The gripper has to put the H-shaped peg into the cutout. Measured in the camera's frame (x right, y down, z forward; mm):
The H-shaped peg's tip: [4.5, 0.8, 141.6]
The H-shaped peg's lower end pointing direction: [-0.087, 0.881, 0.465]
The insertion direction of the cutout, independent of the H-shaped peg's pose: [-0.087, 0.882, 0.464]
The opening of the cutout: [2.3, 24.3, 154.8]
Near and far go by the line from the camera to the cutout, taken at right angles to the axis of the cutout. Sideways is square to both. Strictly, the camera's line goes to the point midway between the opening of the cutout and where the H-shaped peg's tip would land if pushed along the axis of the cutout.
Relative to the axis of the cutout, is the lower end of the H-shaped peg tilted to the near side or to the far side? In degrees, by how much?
0 degrees
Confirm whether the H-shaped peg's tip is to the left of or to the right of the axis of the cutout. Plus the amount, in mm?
0.1 mm left
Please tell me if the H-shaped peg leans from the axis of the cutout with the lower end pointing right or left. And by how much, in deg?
0 degrees
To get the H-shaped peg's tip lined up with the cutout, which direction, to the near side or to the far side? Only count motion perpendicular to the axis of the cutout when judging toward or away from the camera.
Far side
